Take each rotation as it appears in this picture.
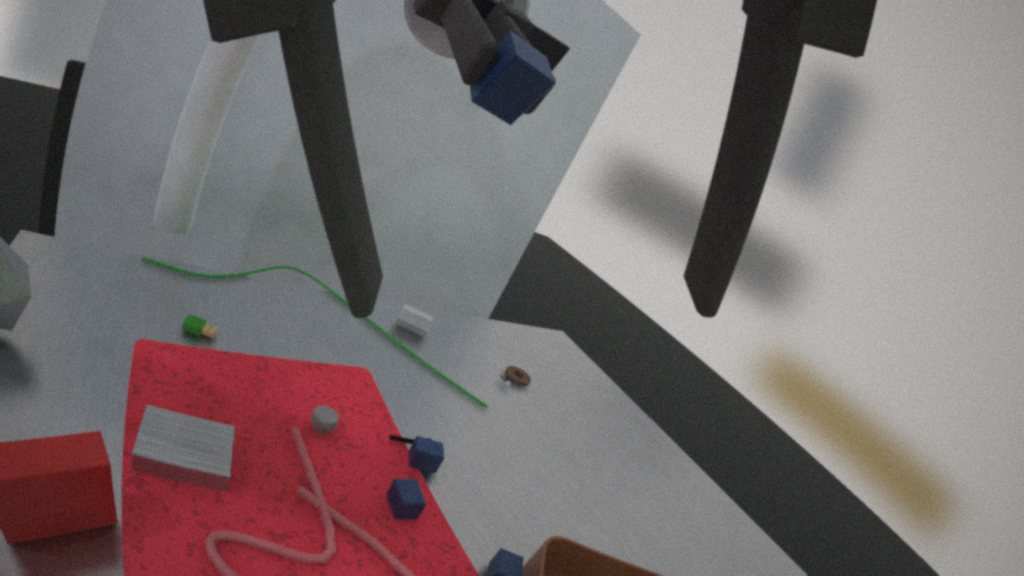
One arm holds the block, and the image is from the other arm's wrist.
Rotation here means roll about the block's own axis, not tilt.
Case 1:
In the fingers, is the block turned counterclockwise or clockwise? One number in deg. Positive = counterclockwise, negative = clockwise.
-5

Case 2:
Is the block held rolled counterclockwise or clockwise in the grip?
Clockwise
